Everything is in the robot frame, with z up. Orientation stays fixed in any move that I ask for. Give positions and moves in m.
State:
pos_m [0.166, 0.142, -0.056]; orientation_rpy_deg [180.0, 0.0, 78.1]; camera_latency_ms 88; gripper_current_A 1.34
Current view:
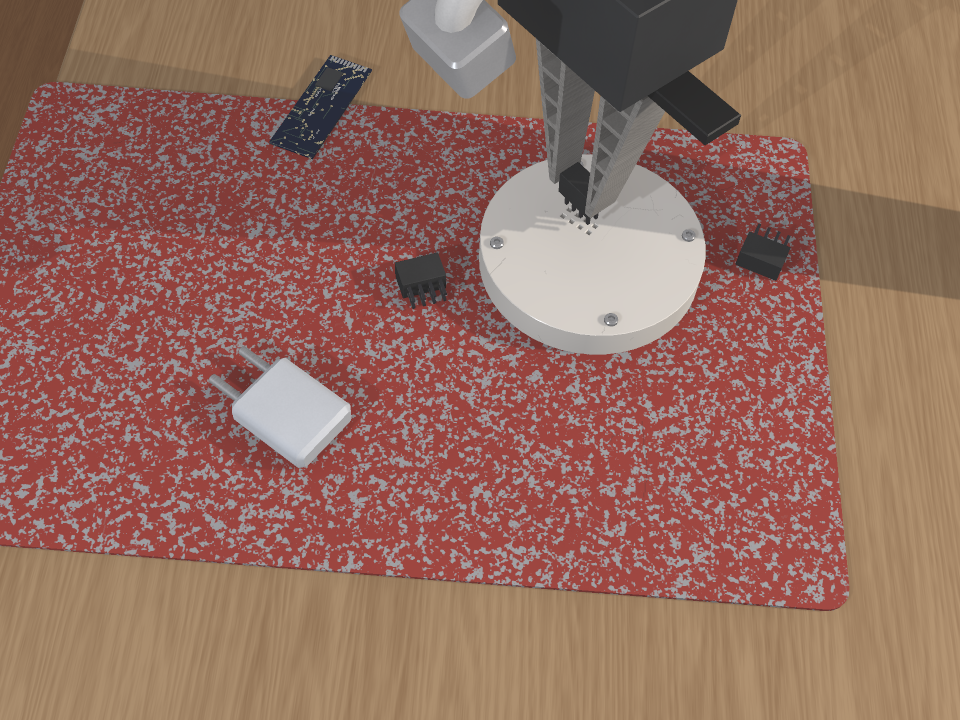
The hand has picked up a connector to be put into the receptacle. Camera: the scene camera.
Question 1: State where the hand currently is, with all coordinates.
[0.166, 0.142, -0.056]

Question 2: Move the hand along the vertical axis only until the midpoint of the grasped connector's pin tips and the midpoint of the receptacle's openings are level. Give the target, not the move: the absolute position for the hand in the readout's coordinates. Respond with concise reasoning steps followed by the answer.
Now at [0.166, 0.142, -0.056]
Move by [0.000, 0.000, -0.007]
x: 0.166 + 0.000 = 0.166
y: 0.142 + 0.000 = 0.142
z: -0.056 - 0.007 = -0.063
Final answer: [0.166, 0.142, -0.063]

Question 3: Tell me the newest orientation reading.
[180.0, 0.0, 78.1]
